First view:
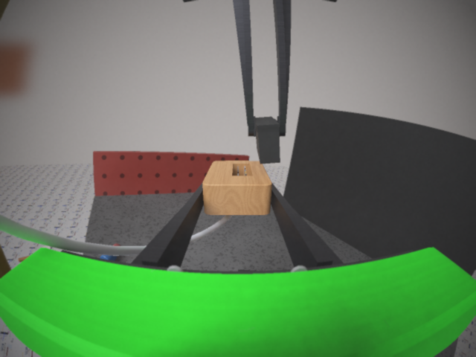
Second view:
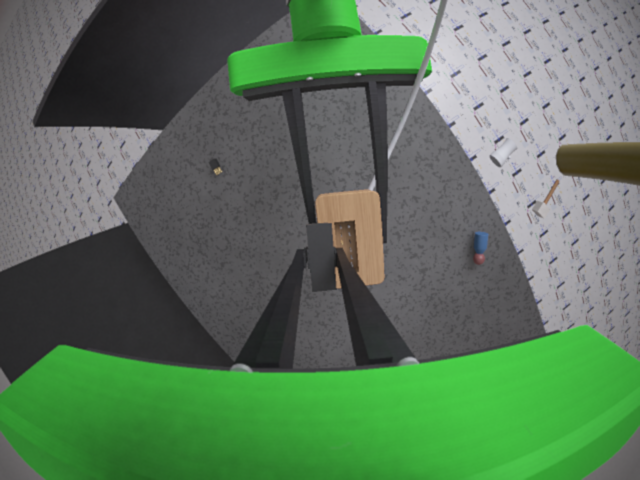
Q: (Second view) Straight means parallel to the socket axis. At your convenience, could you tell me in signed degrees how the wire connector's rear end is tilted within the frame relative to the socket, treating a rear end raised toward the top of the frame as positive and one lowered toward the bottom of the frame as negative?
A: +7°

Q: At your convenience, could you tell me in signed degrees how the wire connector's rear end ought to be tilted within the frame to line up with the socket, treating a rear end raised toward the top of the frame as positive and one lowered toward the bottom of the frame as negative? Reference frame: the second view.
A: -7°

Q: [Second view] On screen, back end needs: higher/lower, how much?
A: Lower, 7°

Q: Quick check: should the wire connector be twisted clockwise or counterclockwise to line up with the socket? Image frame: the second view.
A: counterclockwise

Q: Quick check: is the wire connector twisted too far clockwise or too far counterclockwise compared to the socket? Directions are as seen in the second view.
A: clockwise

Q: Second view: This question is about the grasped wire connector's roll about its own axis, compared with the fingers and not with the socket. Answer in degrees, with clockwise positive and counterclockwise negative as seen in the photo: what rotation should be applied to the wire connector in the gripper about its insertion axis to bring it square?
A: +2°

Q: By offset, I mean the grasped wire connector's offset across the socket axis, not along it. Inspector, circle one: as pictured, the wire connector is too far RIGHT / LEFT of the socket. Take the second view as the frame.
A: Left

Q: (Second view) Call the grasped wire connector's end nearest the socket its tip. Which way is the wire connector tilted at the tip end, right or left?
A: Left

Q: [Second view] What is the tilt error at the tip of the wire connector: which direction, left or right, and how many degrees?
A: Left, 5°
